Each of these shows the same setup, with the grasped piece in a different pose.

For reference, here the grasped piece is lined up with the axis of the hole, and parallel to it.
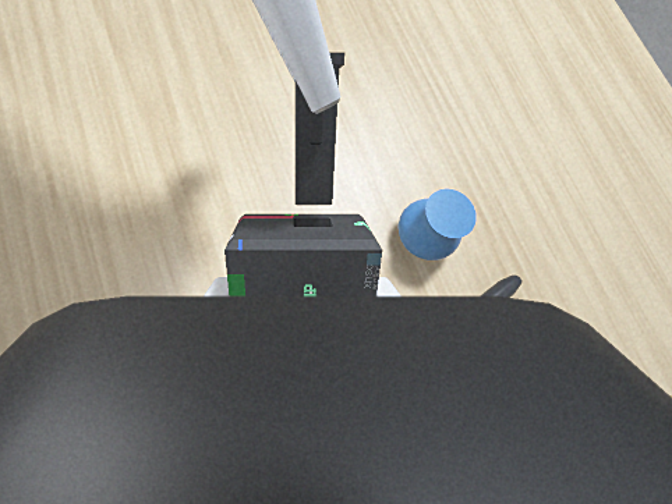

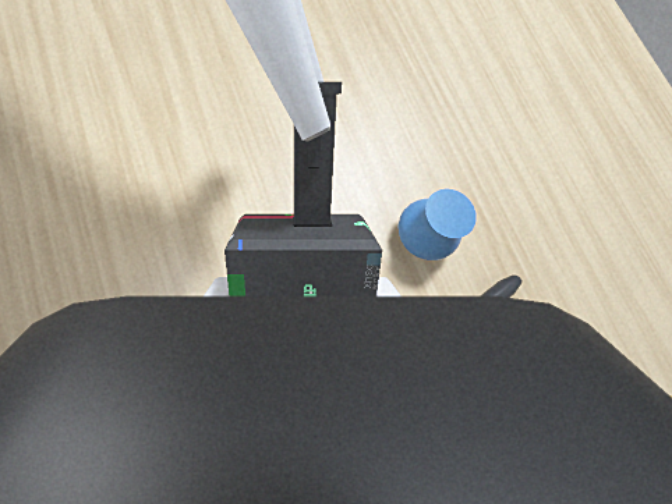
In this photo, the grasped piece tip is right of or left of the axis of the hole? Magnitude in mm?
Left, 0.3 mm

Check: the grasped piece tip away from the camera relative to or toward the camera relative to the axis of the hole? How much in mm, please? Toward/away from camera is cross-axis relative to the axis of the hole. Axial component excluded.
Toward, 0.1 mm

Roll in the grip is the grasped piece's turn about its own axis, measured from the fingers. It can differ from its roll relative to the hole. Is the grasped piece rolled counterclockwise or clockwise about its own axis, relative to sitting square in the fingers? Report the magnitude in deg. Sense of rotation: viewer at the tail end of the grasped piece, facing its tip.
Counterclockwise, 9 degrees

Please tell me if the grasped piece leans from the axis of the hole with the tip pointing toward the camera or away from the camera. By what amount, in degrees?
0 degrees
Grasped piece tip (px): (311, 221)
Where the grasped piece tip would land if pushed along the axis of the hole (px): (311, 222)

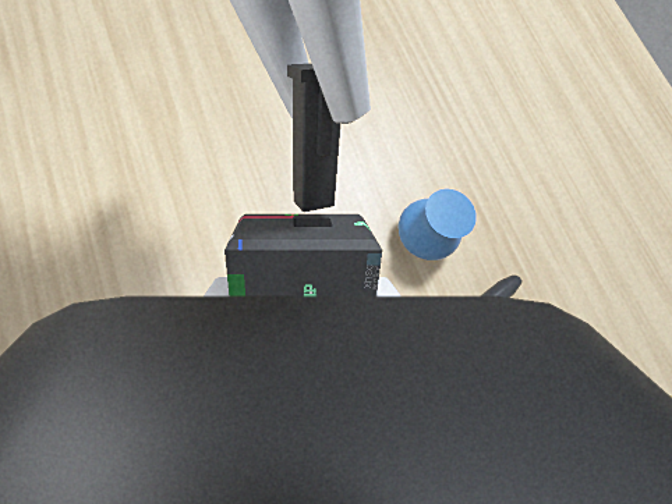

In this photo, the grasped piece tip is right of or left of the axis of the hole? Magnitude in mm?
Right, 0.1 mm

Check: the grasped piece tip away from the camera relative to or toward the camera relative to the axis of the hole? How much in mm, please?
Away, 3.5 mm

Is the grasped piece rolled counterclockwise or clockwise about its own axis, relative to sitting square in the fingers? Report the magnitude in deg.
Clockwise, 9 degrees

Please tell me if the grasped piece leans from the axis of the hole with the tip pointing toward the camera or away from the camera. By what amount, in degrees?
Away, 12 degrees
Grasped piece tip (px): (313, 204)
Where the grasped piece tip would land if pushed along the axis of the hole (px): (313, 217)
